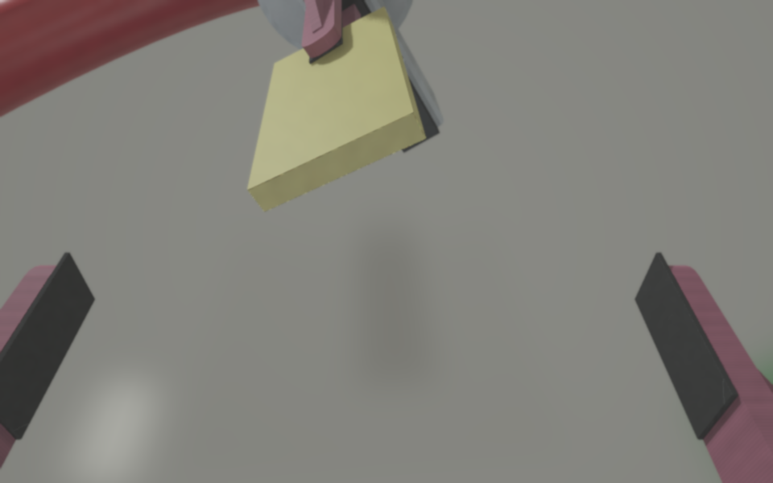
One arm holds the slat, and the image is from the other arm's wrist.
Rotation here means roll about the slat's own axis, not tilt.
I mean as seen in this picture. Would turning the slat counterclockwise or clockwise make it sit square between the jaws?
counterclockwise

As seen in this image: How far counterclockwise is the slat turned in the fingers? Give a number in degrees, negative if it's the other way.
-5

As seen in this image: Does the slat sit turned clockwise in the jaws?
yes

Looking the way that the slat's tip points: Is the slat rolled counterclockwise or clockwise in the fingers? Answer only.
counterclockwise

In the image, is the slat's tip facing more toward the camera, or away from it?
toward
